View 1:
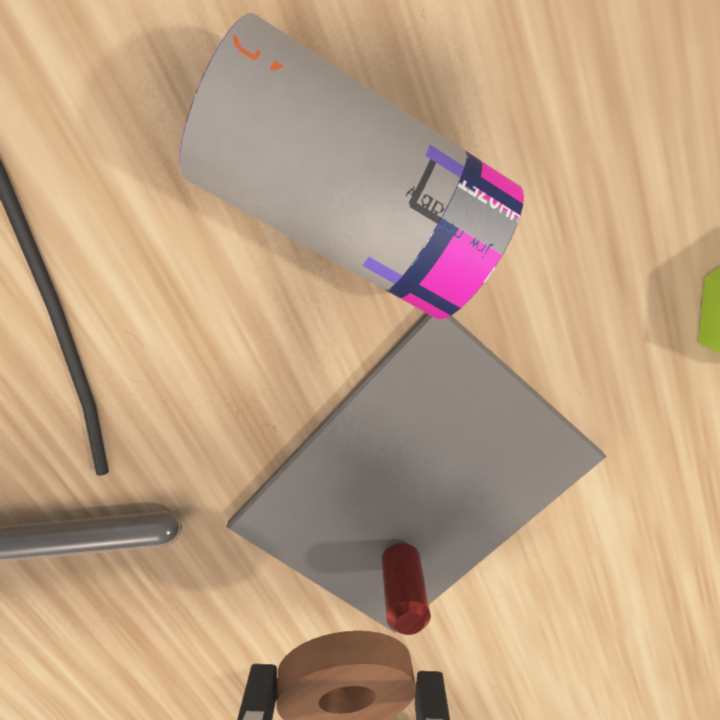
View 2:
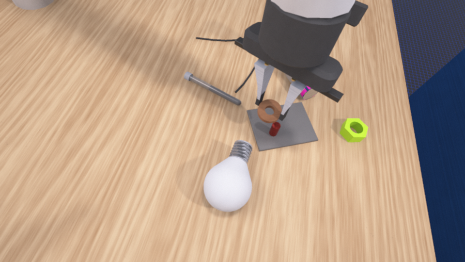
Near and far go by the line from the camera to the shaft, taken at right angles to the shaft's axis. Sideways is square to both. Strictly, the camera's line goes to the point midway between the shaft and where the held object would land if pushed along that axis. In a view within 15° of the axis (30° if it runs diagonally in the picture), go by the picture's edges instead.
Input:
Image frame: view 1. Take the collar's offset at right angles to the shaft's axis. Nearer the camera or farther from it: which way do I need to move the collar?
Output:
Farther from it.
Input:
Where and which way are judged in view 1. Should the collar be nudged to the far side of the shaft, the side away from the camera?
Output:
Yes
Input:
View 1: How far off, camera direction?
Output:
2.6 mm too close to the camera.
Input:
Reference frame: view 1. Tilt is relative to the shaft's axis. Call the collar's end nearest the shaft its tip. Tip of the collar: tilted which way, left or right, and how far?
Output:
4° to the left
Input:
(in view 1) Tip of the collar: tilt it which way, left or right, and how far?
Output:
4° to the right
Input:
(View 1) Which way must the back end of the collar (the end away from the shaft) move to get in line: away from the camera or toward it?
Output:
Toward it
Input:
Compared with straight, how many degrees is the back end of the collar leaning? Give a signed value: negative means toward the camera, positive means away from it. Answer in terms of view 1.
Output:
+12°
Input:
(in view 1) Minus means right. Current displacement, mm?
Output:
16.9 mm
